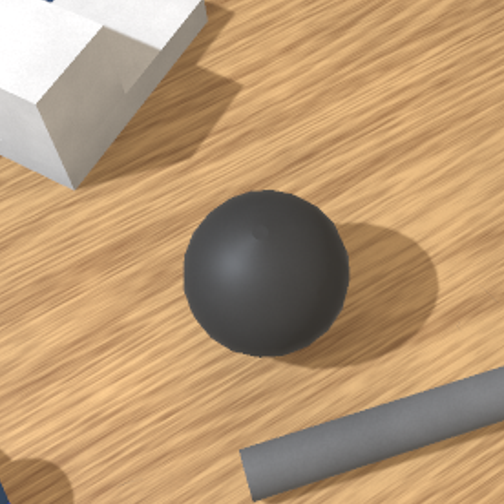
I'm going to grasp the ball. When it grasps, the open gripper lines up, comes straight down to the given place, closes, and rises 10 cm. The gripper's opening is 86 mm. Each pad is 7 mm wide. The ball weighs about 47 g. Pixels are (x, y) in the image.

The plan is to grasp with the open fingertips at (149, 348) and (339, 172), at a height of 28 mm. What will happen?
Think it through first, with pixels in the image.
Way in: clear.
The fingers overlap it by 25 mm from their tips.
Width at the pads: 51 mm
Once gripped, the pads press on it about 15° from head-on.
Weight: about 47 g
Center of mass: (266, 273), 8 mm horizontally from the middle of where it's gripped
The pads can hold that.
Answer: It's held firmly, and lifts cleanly.
